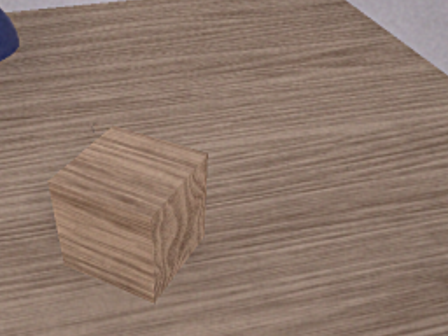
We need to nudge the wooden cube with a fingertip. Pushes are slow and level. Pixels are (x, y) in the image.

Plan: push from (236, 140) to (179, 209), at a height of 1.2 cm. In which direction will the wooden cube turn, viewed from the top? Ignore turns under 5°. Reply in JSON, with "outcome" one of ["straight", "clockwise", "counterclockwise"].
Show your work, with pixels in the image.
In the image, it goes mostly down.
The center of mass is at (133, 211). Projected to the push's height, it's at (134, 223).
The push's line passes right of the center of mass.
Pushing down, right of the center of mass, turns it clockwise.
Answer: {"outcome": "clockwise"}
